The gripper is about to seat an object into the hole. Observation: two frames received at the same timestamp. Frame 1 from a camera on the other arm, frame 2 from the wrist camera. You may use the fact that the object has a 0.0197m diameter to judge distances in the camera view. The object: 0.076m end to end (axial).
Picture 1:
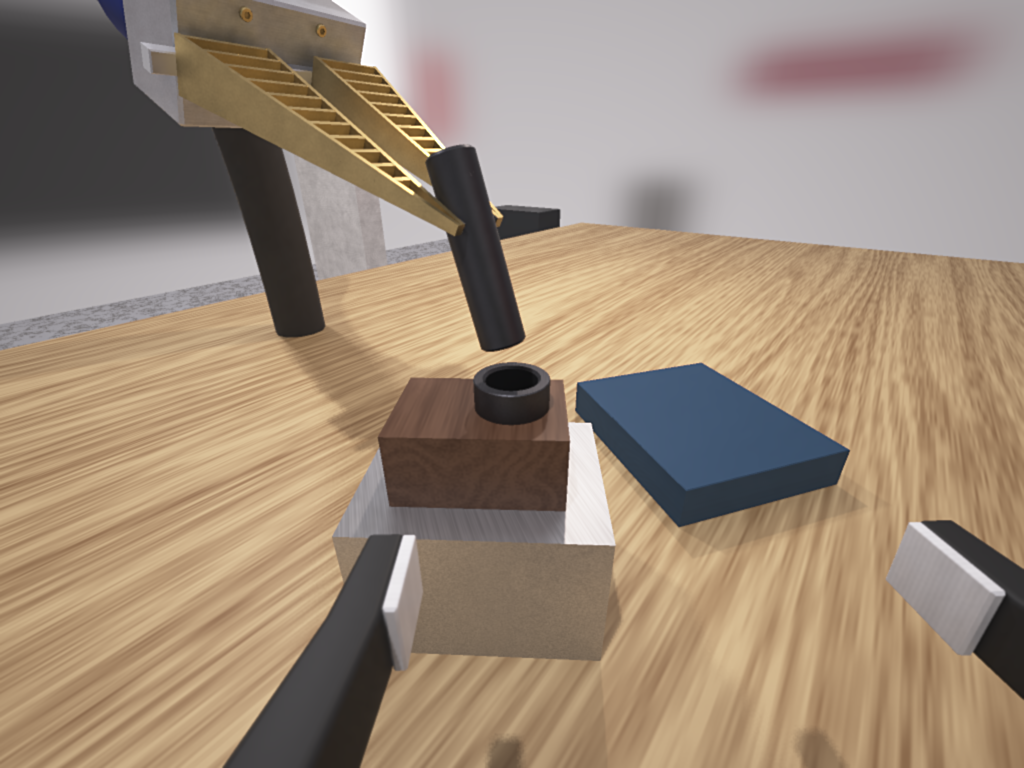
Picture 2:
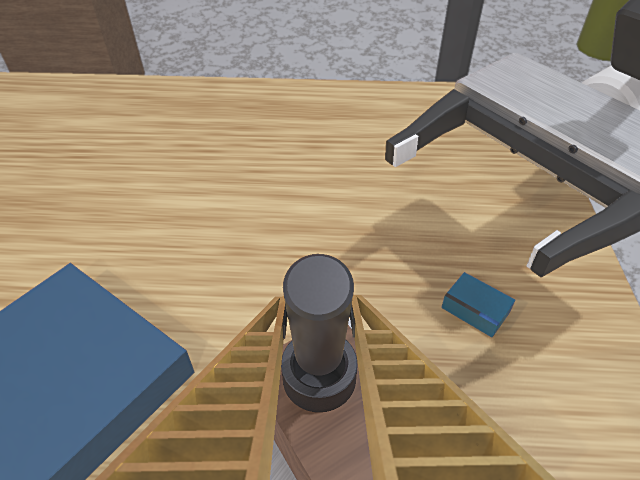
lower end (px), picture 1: [504, 345]
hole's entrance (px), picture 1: [511, 377]
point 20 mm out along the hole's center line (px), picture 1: [511, 333]
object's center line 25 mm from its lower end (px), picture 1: [487, 286]
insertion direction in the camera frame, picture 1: [0.01, 0.89, 0.45]
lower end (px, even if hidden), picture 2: [318, 351]
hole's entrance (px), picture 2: [319, 361]
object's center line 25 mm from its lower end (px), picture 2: [318, 335]
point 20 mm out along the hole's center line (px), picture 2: [318, 335]
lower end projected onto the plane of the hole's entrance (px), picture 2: [319, 369]
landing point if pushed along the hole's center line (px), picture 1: [504, 375]
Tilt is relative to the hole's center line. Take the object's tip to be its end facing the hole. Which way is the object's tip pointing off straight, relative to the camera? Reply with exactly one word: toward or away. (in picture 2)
away
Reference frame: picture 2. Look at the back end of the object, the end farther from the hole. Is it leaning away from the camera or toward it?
Toward it
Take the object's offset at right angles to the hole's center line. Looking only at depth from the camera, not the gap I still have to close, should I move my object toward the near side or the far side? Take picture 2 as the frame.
Toward the far side.
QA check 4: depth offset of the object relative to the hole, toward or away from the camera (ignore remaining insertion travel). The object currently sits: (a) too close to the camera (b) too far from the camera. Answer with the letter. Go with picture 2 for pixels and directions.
a
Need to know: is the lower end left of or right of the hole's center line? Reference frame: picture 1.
left
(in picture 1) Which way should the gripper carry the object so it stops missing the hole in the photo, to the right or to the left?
It should carry it to the right.
